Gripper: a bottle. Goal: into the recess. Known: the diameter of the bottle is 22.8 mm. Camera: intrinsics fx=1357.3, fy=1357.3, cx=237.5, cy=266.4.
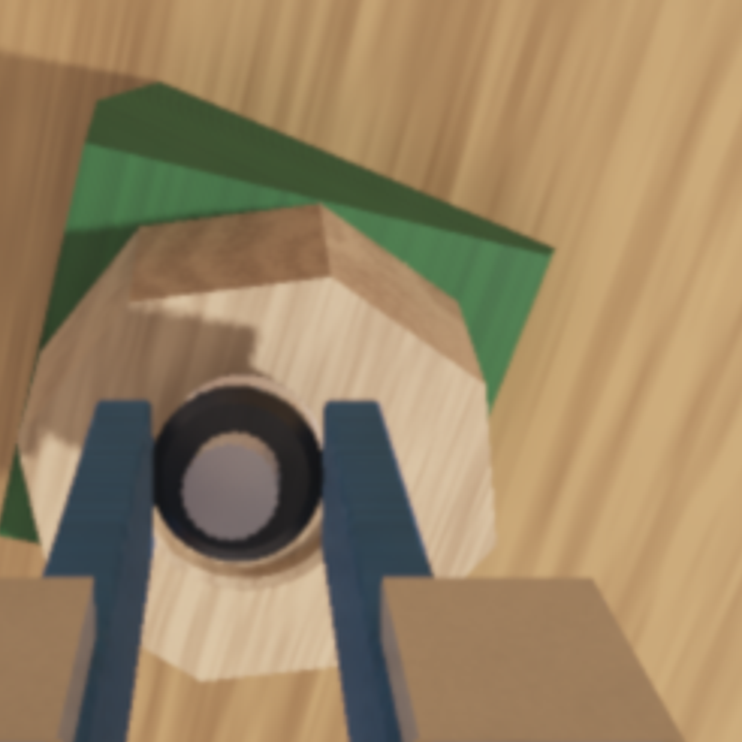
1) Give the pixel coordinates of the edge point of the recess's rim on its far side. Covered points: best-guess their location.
(246, 583)
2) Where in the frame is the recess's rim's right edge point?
(342, 503)
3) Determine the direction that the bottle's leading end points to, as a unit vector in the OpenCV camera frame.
[0.05, 0.01, 1.00]
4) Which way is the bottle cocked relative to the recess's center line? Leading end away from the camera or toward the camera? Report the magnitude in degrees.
away, 25.5°
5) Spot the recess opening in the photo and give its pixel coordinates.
(245, 504)
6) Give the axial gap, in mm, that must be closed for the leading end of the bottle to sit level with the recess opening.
5.3 mm
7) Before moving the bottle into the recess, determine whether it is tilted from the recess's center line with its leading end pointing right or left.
right
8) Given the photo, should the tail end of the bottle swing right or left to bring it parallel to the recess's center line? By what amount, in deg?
right, 2.8°
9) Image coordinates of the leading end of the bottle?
(244, 451)
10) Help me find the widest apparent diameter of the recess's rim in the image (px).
195 px
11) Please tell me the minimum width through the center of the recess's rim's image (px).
161 px
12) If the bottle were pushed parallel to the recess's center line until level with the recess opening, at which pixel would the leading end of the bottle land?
(244, 431)
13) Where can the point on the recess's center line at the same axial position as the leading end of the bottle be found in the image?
(245, 525)
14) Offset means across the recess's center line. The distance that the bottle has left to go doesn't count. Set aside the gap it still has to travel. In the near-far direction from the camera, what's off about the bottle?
It's too near the camera.
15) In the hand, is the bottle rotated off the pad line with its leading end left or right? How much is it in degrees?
right, 2.9°
